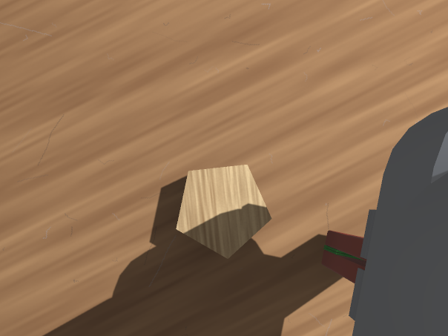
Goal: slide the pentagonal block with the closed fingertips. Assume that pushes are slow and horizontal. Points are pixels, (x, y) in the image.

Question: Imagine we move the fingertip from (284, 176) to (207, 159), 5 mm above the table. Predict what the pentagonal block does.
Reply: It slides, and turns counterclockwise by about 45° (seen from above).
